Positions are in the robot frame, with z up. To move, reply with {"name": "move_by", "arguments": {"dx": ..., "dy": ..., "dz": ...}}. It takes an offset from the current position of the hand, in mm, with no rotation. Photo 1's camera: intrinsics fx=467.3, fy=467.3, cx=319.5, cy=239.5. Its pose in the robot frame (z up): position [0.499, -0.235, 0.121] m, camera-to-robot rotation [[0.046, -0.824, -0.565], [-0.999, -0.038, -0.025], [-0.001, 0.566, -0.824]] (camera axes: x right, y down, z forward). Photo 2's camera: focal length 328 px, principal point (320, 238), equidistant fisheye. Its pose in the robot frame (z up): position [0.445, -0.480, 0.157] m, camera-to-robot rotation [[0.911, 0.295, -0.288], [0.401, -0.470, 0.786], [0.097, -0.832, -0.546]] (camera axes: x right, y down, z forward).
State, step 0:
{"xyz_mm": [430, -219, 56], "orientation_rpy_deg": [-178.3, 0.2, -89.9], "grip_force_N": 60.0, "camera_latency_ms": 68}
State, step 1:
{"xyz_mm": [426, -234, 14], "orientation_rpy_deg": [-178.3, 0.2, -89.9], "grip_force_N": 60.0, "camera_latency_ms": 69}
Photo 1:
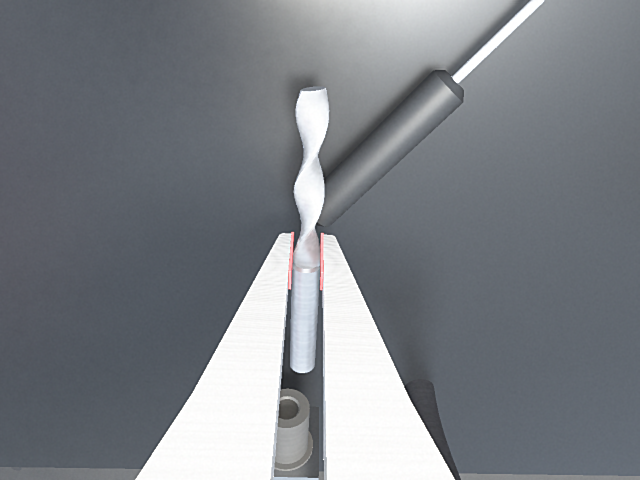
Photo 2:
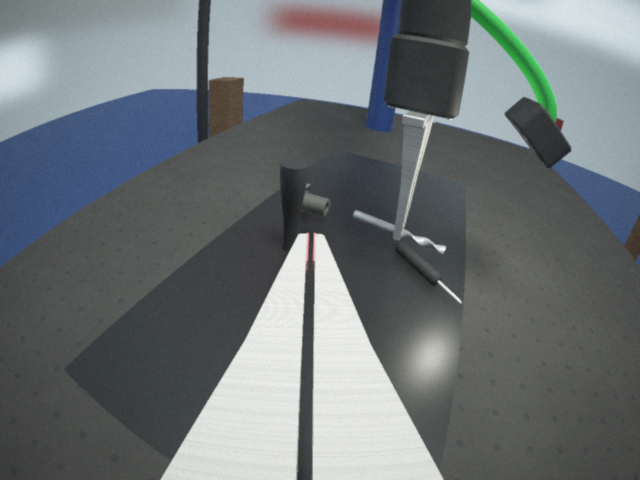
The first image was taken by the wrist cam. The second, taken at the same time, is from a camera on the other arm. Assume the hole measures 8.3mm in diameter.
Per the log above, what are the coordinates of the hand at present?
[426, -234, 14]

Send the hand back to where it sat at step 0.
{"name": "move_by", "arguments": {"dx": 4, "dy": 15, "dz": 42}}

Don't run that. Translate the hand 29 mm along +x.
{"name": "move_by", "arguments": {"dx": 29, "dy": 0, "dz": 0}}
